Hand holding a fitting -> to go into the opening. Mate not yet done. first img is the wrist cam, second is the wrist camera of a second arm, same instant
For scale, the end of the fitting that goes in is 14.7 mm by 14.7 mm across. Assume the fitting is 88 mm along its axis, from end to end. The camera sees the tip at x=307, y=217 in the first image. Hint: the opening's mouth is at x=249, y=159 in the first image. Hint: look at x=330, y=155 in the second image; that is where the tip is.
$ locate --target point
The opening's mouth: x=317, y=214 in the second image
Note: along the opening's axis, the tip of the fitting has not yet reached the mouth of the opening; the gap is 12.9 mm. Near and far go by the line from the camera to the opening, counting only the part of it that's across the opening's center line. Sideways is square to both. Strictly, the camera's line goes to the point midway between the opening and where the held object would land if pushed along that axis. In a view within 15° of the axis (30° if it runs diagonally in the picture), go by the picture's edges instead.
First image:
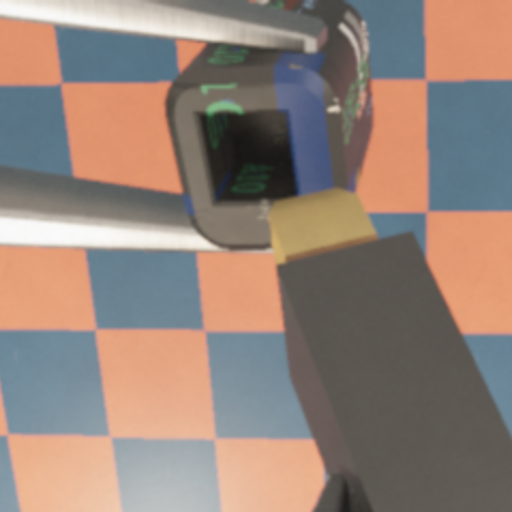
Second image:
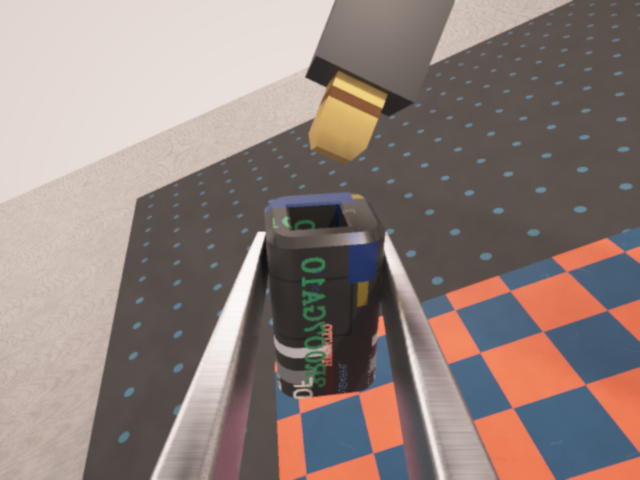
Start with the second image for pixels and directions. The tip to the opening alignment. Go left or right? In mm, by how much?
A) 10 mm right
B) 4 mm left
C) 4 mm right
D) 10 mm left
B

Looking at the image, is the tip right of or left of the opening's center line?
Right

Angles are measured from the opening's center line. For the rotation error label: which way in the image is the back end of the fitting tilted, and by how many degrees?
Right, 21.9°

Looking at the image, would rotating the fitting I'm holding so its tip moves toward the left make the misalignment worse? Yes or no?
Yes

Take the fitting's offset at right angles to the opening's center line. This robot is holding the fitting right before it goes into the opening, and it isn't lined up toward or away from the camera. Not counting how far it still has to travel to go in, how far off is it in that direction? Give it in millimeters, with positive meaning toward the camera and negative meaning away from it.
-12 mm

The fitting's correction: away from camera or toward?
Toward the camera.

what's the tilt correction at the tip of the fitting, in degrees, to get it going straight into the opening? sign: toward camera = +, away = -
-27.4°

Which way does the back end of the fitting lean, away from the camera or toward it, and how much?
Away from the camera, 27.4 degrees.

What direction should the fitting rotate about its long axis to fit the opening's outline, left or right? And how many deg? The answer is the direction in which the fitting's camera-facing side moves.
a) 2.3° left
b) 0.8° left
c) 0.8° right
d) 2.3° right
d
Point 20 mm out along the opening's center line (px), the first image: x=225, y=203
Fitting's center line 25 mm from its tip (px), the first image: x=357, y=334
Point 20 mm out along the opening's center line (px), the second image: x=316, y=143
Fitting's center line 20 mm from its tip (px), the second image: x=356, y=89
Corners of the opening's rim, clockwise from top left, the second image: x=287, y=205, x=339, y=201, x=349, y=225, x=291, y=229
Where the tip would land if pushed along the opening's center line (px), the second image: x=330, y=197
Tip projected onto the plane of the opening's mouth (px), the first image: x=317, y=188

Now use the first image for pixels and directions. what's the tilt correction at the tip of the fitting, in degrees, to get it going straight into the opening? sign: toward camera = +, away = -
-12.0°

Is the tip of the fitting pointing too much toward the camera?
Yes
